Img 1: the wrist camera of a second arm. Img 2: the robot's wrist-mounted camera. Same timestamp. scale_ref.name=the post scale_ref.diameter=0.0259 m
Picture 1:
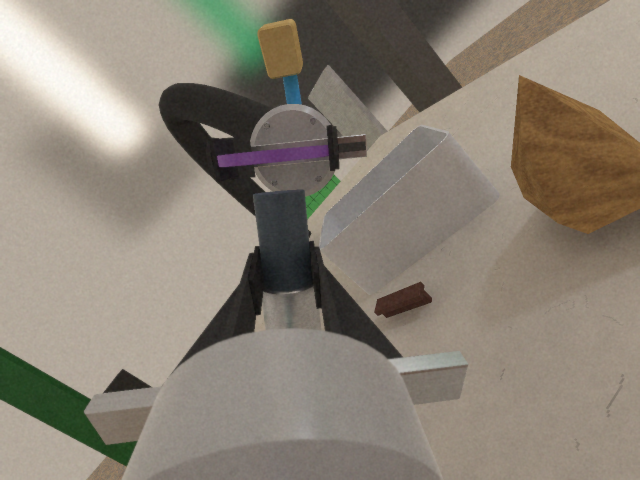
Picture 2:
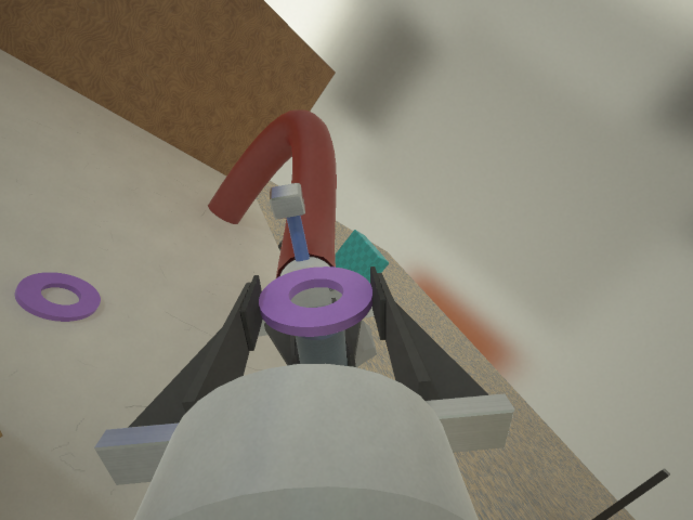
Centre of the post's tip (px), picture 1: (278, 192)
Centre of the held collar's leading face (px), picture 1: (275, 161)
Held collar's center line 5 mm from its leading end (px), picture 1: (273, 150)
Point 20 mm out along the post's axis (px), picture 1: (274, 150)
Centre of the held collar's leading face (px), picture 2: (317, 301)
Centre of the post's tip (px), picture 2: (318, 322)
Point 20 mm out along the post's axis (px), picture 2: (314, 290)
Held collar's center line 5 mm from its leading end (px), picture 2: (316, 292)
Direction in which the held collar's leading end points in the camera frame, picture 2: [0.05, 0.90, 0.44]
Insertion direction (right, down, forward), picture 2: [0.06, 0.87, 0.50]
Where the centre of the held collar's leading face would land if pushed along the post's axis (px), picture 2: (320, 325)
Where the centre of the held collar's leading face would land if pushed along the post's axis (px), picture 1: (278, 191)
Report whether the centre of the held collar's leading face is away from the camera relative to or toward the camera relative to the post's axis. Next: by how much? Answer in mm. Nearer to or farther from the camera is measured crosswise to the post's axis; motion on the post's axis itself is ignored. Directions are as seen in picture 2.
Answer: 2.2 mm toward
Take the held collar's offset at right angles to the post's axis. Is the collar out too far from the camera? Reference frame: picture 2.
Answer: No
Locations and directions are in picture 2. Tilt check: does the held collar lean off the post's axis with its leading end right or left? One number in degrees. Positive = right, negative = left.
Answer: -1
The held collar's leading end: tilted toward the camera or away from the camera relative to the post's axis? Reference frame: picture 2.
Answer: Toward
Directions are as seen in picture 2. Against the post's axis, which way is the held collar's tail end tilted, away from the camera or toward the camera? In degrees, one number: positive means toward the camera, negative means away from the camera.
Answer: -4
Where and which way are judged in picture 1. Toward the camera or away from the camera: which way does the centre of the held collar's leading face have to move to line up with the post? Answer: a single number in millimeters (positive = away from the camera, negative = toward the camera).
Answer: -2.3
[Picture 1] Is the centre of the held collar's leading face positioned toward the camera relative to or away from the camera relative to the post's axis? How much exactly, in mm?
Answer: 2.3 mm away
